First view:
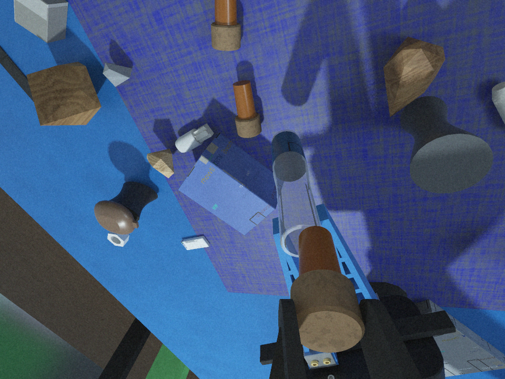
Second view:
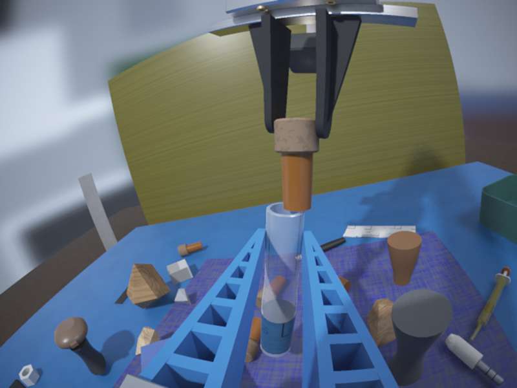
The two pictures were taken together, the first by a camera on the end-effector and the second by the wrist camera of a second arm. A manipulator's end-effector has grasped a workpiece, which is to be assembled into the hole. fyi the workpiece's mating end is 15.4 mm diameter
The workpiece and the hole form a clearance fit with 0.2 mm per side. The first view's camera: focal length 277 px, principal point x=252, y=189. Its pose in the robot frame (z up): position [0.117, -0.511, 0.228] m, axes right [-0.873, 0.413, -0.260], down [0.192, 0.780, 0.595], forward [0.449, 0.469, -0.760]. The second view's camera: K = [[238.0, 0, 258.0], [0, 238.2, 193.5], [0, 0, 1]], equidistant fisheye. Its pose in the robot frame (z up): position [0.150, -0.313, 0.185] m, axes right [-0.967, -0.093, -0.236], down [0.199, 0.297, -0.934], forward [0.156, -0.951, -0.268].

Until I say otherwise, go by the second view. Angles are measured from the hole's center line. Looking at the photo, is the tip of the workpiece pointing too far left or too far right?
It's pointing too far right.
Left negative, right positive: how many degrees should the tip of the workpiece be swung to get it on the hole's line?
-3.1°
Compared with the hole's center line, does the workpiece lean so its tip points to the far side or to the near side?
near side
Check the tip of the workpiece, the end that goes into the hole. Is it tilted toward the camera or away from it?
Toward the camera
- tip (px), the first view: x=315, y=239
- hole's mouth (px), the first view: x=302, y=242
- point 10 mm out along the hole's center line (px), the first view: x=305, y=259
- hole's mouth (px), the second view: x=285, y=208
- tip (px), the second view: x=297, y=207
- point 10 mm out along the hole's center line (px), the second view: x=286, y=189
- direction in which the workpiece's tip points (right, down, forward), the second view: [0.03, 0.97, 0.22]
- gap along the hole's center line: 1 mm
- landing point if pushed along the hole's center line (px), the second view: x=297, y=208
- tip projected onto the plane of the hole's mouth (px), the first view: x=314, y=237
